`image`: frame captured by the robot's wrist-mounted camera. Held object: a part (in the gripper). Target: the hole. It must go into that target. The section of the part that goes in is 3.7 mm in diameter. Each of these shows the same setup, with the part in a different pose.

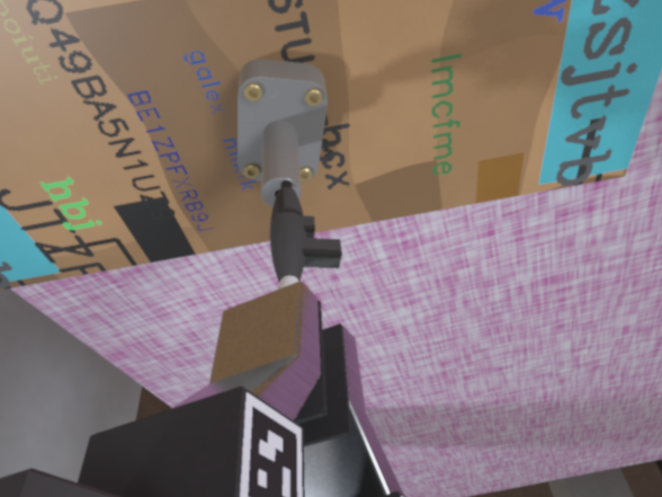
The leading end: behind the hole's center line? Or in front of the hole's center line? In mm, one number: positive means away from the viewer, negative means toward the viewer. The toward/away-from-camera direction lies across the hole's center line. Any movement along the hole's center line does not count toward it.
-4.7

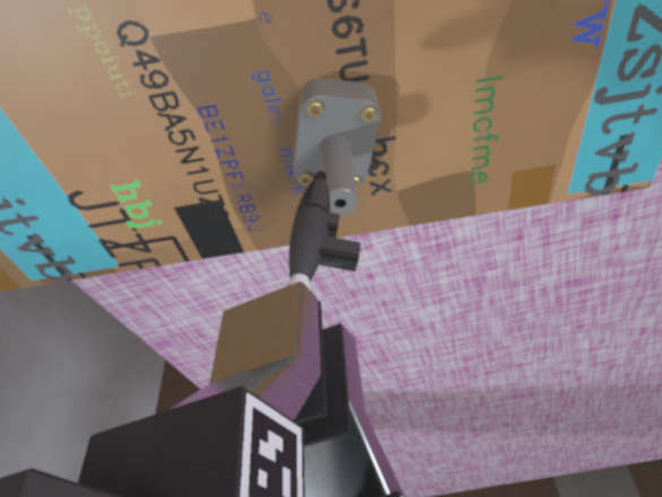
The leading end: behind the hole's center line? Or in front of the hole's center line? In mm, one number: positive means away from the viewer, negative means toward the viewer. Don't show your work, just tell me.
-23.0

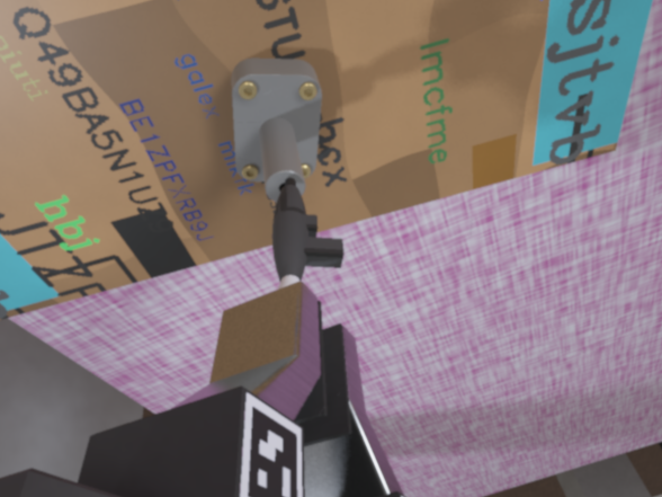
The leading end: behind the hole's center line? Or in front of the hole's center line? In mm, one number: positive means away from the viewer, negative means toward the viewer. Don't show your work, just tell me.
-3.1

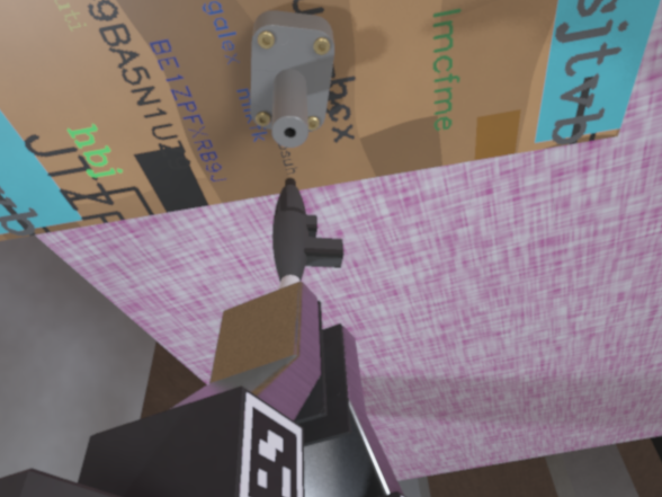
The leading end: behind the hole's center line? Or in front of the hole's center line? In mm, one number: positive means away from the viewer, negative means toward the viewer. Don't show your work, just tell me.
0.0

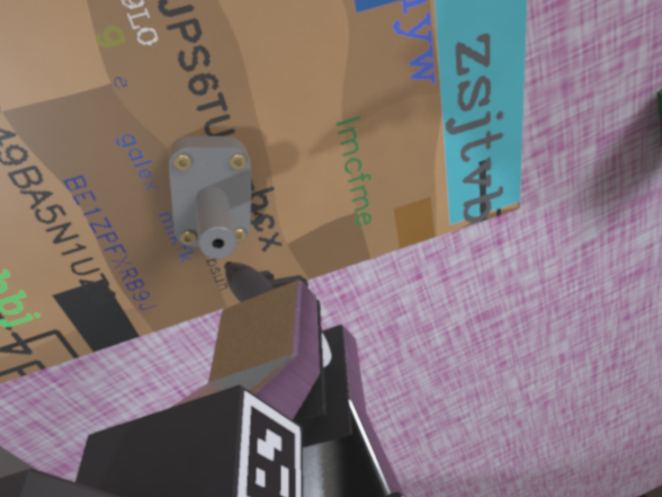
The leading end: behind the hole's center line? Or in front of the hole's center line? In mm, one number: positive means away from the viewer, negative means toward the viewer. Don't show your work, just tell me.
2.6

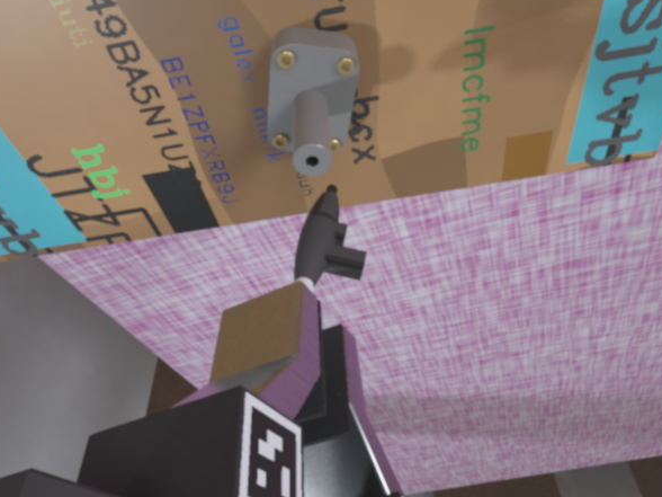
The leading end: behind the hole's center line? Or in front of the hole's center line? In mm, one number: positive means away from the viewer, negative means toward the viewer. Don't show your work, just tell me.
3.9

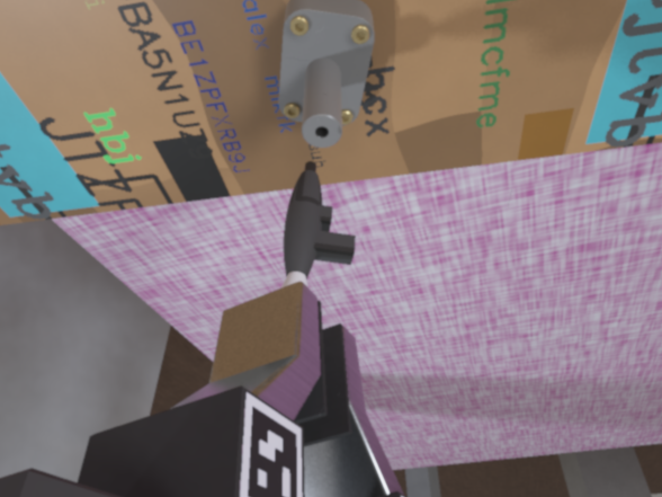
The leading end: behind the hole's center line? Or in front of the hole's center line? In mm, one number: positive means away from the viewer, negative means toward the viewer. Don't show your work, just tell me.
2.0
